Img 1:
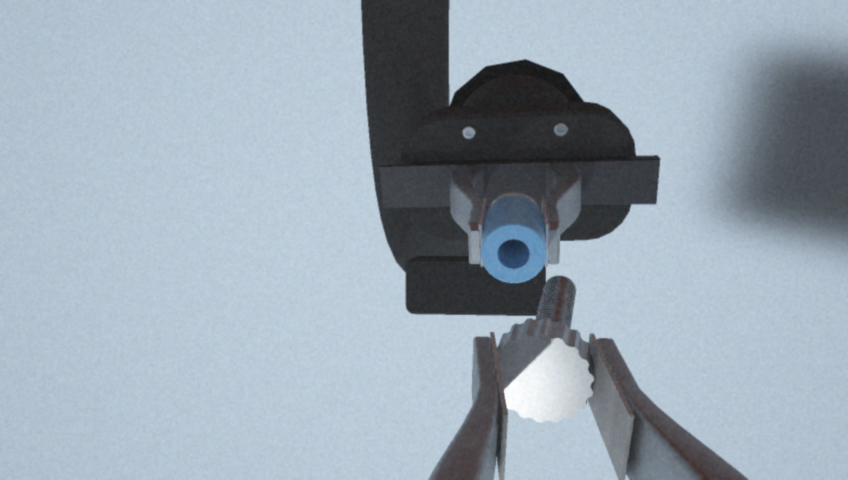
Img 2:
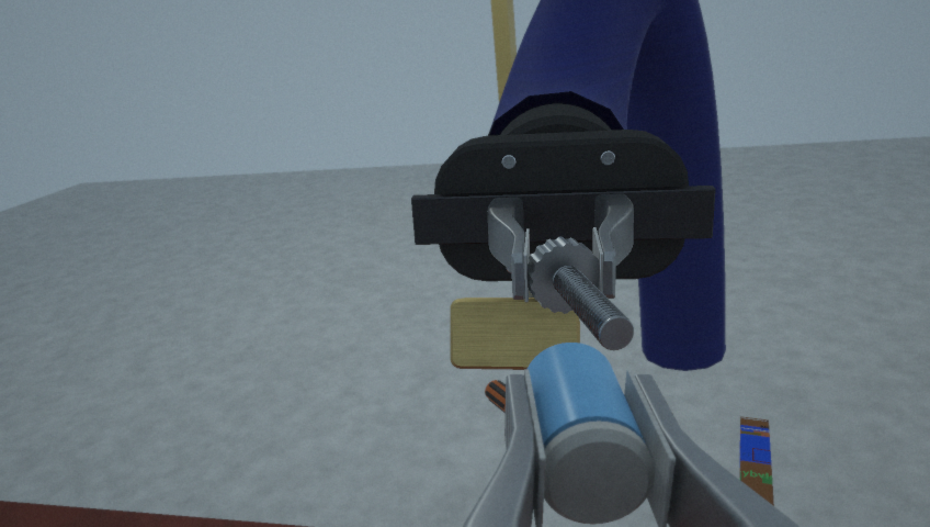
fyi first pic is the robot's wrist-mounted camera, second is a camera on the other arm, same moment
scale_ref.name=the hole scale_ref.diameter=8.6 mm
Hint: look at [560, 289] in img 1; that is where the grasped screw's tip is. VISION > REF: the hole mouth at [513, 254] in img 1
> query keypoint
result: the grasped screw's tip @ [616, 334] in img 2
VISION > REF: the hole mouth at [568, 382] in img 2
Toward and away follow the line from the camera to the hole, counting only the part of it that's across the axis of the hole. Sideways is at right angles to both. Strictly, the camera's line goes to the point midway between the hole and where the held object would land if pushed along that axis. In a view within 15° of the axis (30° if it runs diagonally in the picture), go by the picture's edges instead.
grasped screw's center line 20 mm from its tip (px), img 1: [551, 326]
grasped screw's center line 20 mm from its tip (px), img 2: [585, 299]
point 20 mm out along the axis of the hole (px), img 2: [554, 336]
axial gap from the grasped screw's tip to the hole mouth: 1.14 cm
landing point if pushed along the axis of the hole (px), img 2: [630, 360]
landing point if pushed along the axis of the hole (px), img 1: [557, 270]

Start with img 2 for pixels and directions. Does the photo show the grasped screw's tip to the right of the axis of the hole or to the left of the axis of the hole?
right

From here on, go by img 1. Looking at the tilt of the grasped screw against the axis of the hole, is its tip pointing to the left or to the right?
right

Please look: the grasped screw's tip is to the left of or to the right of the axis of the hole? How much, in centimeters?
1.12 cm right

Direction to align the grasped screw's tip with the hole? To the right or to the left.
left

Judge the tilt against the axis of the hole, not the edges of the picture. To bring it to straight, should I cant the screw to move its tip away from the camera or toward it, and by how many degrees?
Tip toward the camera, 2°

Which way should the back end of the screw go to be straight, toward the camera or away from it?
Away from the camera, by 2°.
